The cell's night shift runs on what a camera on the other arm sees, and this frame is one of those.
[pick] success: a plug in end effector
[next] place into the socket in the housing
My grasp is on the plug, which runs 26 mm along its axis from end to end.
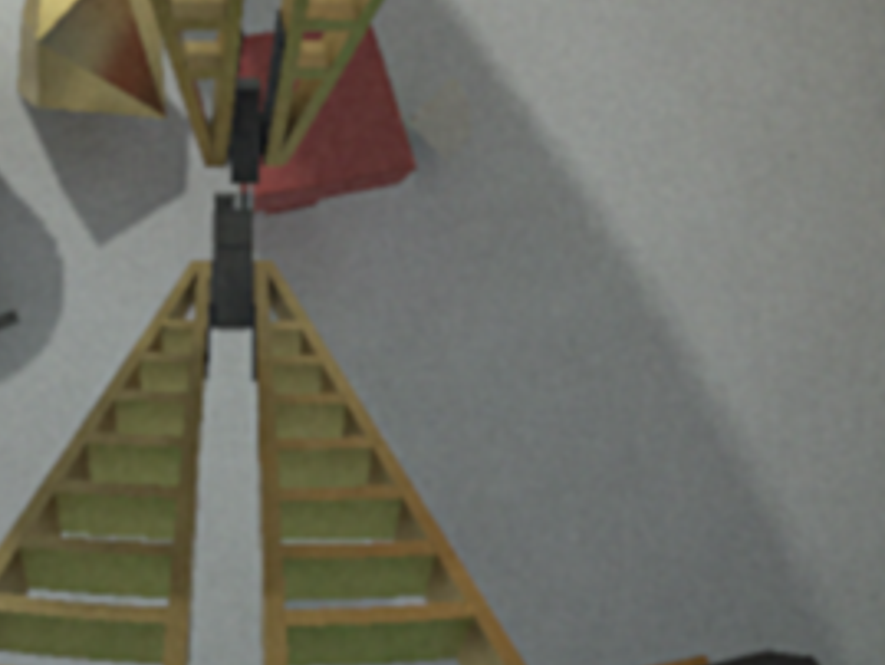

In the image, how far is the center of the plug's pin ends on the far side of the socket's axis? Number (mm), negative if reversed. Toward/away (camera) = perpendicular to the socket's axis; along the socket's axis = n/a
-0.2
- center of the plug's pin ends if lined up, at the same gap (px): (233, 202)
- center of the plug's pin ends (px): (243, 202)
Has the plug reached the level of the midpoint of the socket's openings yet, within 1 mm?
yes
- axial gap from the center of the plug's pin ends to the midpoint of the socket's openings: 0.1 mm
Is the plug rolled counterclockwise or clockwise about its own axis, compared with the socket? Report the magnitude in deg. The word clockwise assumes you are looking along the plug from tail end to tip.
Hard to tell from this view: probably between 26.0° clockwise and 13.0° counterclockwise. I'd look again from closer, or from another side.
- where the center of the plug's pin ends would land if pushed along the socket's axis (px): (243, 203)
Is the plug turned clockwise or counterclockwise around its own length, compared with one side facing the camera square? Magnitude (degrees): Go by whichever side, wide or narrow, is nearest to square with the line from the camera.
Unclear from this view: probably between 9.0° clockwise and 31.0° counterclockwise. I'd look again from closer, or from another side.
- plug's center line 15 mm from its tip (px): (245, 134)
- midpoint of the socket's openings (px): (233, 202)
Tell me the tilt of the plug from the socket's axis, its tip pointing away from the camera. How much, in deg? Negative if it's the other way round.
0.0
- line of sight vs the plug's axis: 71.1°
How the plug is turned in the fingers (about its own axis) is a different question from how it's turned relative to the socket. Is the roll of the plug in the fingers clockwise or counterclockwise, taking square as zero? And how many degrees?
Can't tell exactly from this view: probably between 19.0° clockwise and 21.0° counterclockwise. I'd look again from closer, or from another side.
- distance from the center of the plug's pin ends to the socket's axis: 2.2 mm
